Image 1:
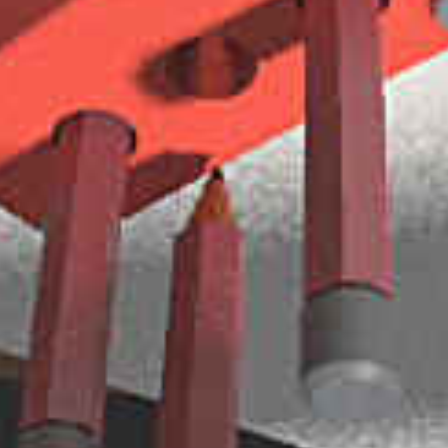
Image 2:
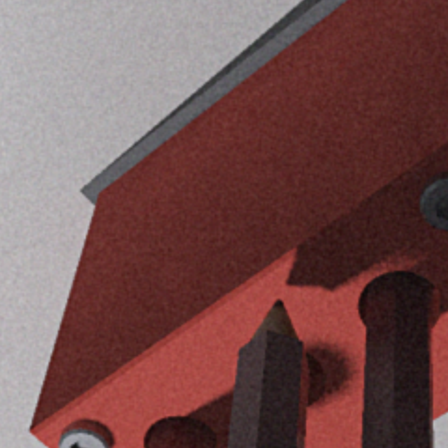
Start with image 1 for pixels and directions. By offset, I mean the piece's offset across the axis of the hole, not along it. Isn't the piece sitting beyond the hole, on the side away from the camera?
Yes

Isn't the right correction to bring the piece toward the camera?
Yes

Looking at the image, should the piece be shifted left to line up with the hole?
Yes
